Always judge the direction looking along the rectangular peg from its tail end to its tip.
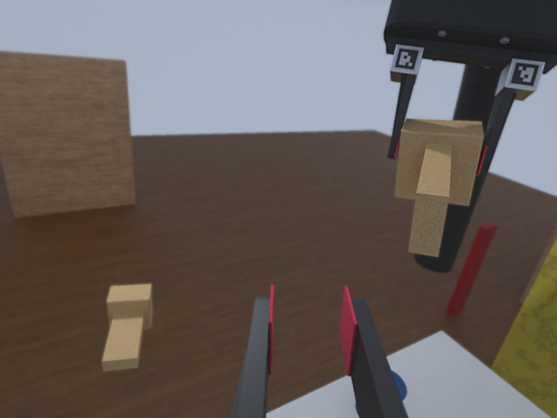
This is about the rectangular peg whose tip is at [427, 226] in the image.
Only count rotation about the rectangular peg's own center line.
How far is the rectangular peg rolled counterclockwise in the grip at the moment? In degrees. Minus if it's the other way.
-8
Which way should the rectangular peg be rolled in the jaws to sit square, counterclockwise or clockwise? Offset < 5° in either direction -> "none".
Counterclockwise
